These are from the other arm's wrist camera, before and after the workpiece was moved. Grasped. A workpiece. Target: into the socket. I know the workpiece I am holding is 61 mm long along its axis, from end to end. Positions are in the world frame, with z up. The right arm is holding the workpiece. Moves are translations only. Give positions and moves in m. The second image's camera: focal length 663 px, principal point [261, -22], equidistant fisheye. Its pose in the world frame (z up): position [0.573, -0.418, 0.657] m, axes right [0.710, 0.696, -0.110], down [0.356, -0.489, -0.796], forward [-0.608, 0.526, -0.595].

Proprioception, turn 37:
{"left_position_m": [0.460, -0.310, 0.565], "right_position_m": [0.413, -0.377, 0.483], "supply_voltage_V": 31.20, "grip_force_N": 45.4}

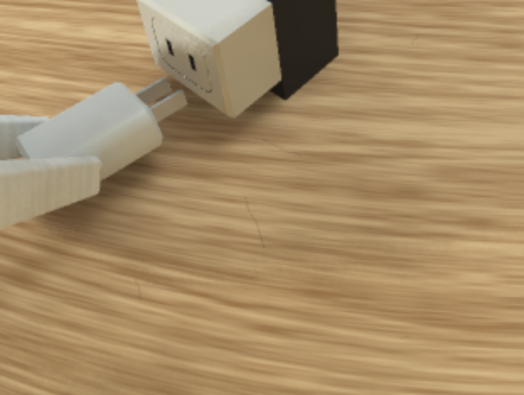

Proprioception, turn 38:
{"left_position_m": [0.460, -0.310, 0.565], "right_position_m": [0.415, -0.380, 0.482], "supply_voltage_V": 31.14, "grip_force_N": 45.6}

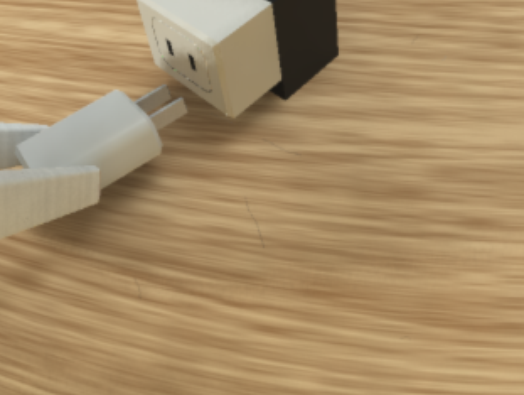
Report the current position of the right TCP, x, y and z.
[0.415, -0.380, 0.482]
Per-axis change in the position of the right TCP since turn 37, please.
[0.002, -0.003, -0.001]
